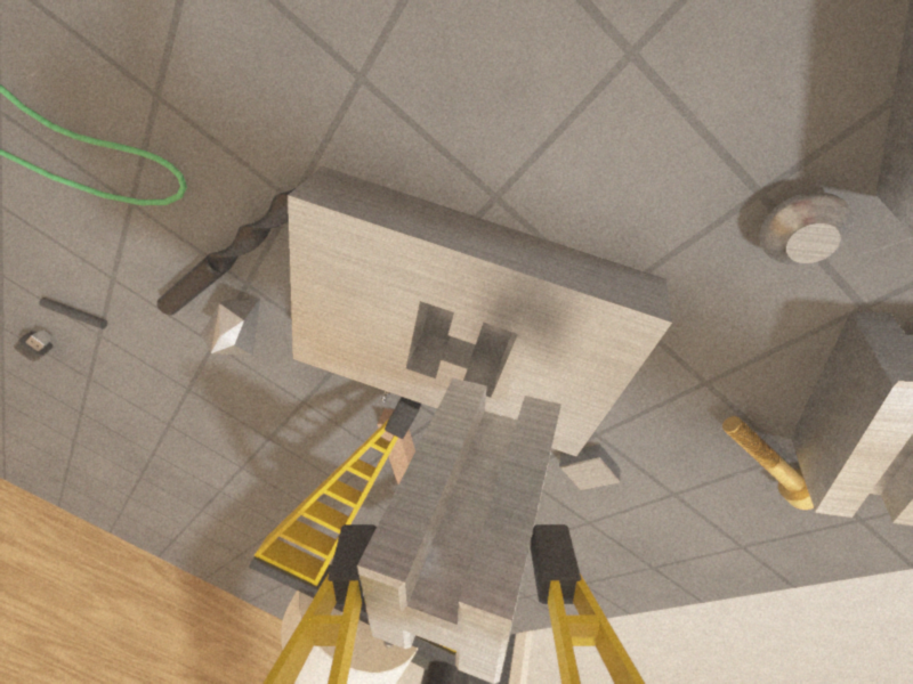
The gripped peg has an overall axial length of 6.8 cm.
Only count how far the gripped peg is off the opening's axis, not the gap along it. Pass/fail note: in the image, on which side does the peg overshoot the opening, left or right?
Right

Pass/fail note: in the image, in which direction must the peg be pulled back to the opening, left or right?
Left

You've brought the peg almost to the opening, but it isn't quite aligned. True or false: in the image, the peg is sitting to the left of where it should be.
False

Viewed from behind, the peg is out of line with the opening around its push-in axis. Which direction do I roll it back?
Clockwise

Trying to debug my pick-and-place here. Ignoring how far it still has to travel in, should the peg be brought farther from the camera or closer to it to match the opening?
Closer

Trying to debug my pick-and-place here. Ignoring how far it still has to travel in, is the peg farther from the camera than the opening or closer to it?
Farther

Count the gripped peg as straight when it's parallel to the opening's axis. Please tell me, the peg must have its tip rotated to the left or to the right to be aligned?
To the left.

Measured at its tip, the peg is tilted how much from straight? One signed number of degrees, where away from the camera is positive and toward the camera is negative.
+3°

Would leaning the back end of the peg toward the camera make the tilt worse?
Yes
